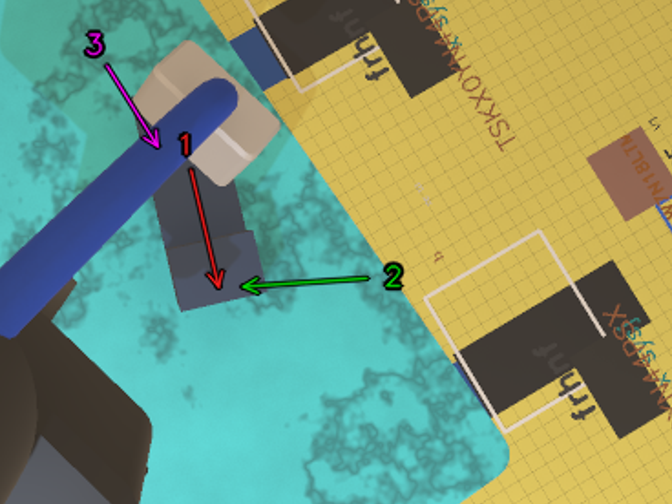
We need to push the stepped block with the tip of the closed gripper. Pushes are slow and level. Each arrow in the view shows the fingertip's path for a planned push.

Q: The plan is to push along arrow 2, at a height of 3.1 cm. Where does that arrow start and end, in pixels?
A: From (367, 278) to (243, 286)

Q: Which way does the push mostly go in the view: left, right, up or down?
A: left

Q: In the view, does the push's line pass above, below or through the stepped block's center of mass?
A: Below it

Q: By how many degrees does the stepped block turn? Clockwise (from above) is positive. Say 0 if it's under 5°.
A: 14
